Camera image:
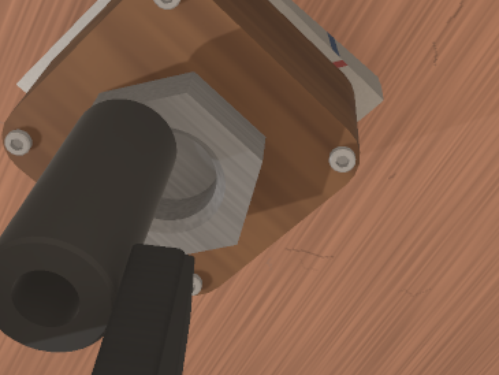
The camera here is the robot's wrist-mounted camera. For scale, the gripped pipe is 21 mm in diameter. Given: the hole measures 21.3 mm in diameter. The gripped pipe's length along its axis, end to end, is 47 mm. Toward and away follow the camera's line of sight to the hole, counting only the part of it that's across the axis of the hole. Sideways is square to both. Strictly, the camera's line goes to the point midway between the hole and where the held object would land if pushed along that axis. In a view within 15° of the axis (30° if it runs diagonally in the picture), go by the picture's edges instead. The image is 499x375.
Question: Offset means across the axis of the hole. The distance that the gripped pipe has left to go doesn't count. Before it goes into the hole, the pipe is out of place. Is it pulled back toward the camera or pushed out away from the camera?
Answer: Pulled back

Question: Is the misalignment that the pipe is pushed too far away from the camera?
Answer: No

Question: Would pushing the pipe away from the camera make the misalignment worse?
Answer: No

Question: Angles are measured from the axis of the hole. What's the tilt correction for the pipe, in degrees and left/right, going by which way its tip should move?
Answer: 1.6° left

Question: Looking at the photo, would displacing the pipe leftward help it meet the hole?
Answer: No

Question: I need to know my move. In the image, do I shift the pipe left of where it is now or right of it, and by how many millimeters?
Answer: Right of it, 9.9 mm
